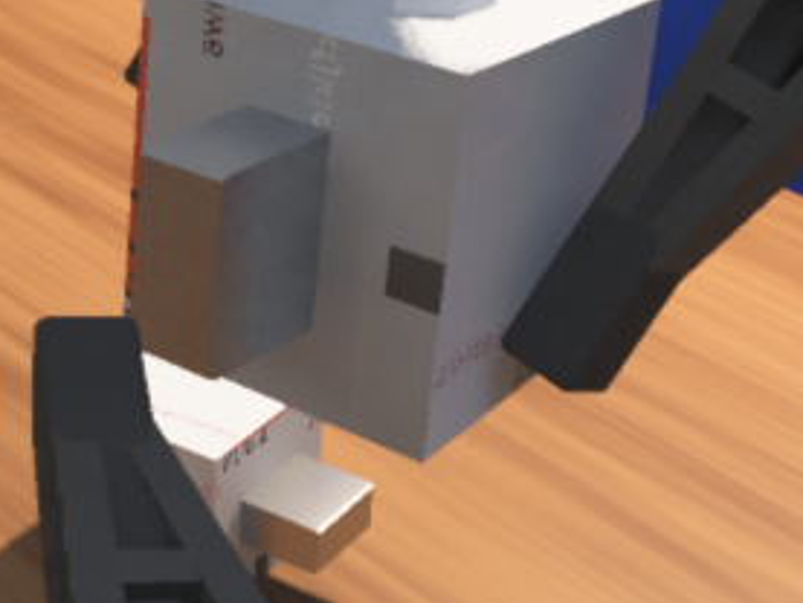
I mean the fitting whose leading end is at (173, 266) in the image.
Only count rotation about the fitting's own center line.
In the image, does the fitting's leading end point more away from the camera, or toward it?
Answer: Toward
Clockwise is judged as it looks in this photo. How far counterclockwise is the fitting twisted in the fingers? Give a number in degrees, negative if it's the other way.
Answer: 17
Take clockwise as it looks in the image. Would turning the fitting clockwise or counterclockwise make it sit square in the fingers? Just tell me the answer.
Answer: Clockwise
